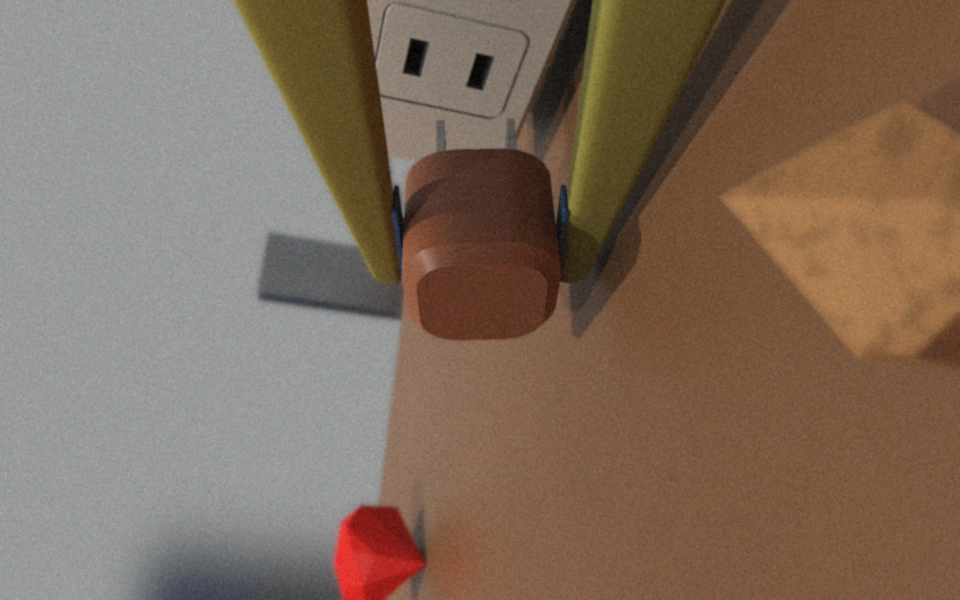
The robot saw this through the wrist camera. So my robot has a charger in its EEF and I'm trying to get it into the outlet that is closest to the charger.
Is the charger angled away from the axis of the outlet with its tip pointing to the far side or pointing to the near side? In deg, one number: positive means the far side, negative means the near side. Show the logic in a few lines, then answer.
Tip at (475, 130)
30 mm back along its center line: (480, 261)
If it were straight, that would be at (474, 259)
The difference has a component of 2.2 px to the far side
At about 3.74 px/mm, that's 2.2 / 3.74 = 0.6 mm
Its back end leans asin(0.6 / 30) = 1° that way, so its tip points to the near side
Final answer: -1

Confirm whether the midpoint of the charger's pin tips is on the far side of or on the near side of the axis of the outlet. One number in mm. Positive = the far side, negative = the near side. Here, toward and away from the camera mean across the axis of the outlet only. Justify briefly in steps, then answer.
Tip at (475, 130), outlet at (448, 65)
Gap along the axis ≈ 14.5 mm
Pushed straight in, it lands at (475, 79)
Its miss has a component of 13.5 px to the far side
Scale that way ≈ 4.2 px/mm
Offset = 13.5 / 4.2 = 3.2 mm
Final answer: 3.2

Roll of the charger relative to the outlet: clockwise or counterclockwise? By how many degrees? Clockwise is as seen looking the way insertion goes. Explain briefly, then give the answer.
Across its tip, its midline runs from (437, 131) to (513, 129)
Matched to the outlet, that would run from (438, 124) to (512, 137)
So it's rolled about 15° counterclockwise
Final answer: 15° counterclockwise
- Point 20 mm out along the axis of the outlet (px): (445, 138)
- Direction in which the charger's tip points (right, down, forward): [-0.03, -0.84, 0.55]
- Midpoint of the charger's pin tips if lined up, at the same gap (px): (446, 116)
